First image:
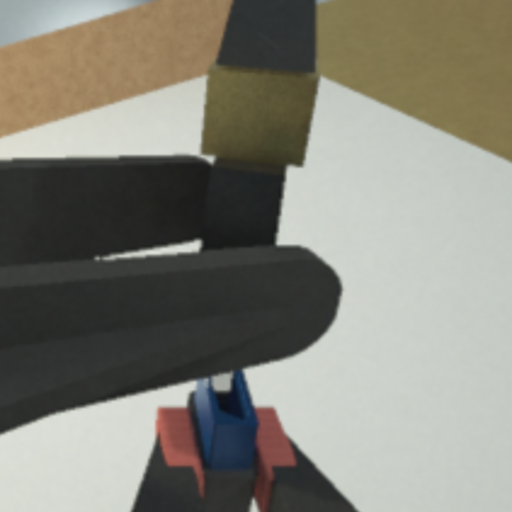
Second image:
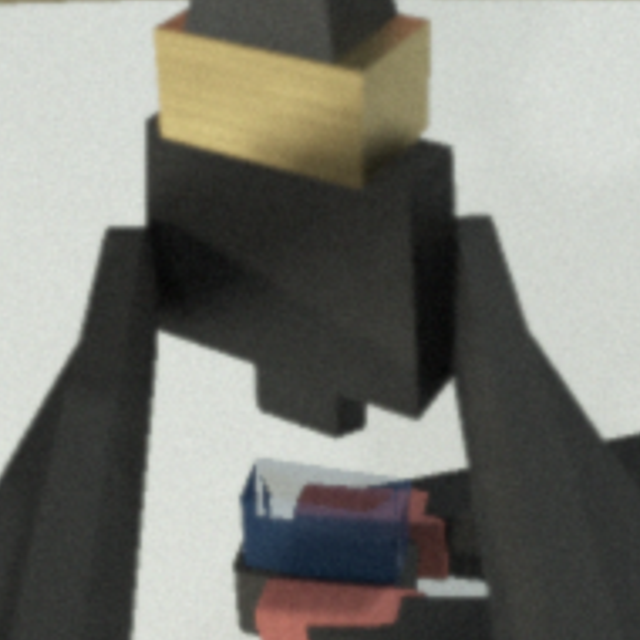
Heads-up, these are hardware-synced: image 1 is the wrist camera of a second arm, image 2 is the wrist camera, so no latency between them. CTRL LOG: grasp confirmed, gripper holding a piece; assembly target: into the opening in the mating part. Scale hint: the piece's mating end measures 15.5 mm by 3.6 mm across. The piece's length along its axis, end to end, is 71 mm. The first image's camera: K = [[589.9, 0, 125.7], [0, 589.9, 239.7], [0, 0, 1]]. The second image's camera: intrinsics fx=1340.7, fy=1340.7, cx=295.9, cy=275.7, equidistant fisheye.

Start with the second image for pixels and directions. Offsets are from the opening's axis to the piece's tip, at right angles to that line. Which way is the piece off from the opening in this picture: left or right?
left
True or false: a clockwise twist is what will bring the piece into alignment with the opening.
False
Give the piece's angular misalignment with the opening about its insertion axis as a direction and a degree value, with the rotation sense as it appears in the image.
clockwise 17 deg
